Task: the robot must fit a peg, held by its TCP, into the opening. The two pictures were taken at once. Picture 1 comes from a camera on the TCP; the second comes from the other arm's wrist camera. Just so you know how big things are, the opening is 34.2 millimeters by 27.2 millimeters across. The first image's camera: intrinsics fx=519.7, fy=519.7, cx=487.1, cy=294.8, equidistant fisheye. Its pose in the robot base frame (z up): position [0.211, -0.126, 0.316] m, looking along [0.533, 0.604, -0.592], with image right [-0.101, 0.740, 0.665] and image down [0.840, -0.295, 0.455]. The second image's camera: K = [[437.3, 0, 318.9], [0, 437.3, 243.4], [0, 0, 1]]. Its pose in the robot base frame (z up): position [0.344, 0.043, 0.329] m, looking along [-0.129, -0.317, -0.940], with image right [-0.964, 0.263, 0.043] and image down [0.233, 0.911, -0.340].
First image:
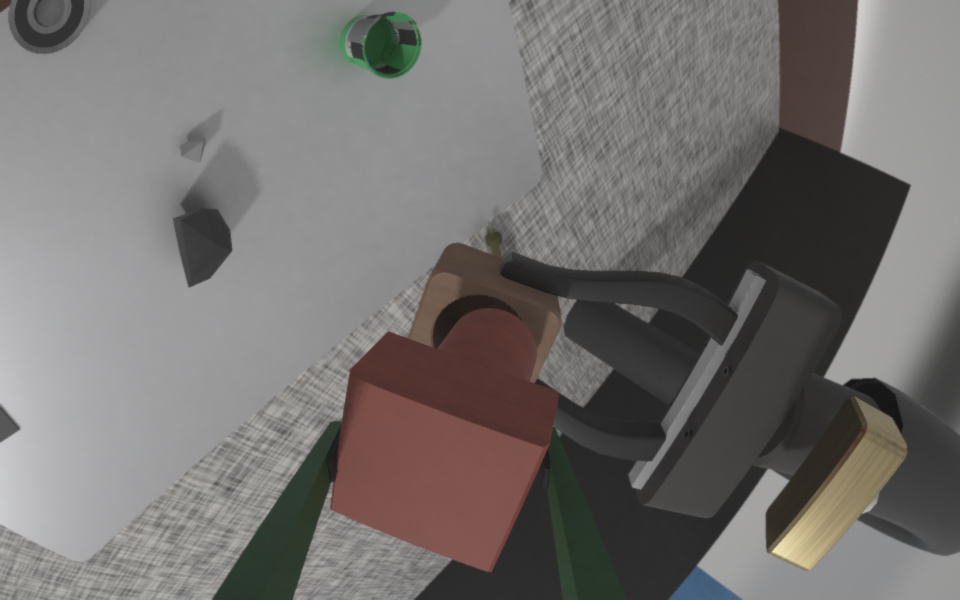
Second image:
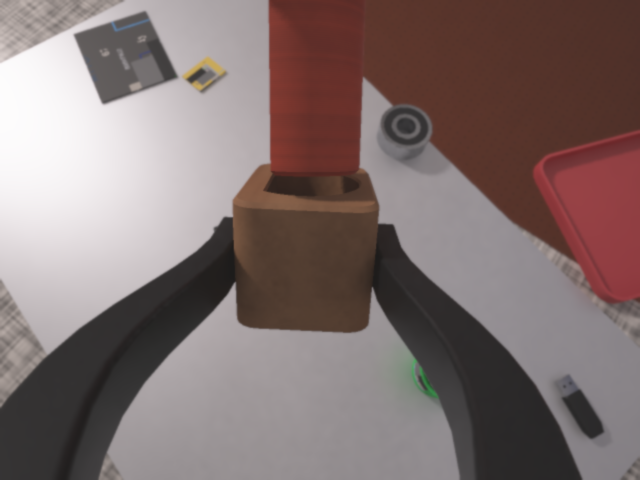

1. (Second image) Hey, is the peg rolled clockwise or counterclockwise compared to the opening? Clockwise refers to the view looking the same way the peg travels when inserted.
Counterclockwise
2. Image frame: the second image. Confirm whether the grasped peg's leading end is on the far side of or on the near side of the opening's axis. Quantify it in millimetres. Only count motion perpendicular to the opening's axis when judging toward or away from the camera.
Near side, 6 mm
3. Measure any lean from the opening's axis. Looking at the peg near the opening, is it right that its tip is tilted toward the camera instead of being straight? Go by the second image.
Yes
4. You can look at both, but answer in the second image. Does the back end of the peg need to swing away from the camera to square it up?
No
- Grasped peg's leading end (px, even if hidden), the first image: (492, 349)
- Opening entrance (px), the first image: (478, 339)
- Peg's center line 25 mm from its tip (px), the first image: (476, 381)
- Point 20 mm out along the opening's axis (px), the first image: (473, 364)
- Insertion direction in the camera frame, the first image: [0.06, -0.34, 0.94]
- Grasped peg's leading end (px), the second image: (304, 172)
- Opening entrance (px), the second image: (304, 180)
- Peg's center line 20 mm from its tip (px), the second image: (304, 100)
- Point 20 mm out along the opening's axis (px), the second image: (305, 113)
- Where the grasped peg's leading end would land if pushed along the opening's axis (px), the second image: (303, 185)
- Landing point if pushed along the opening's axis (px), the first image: (493, 344)
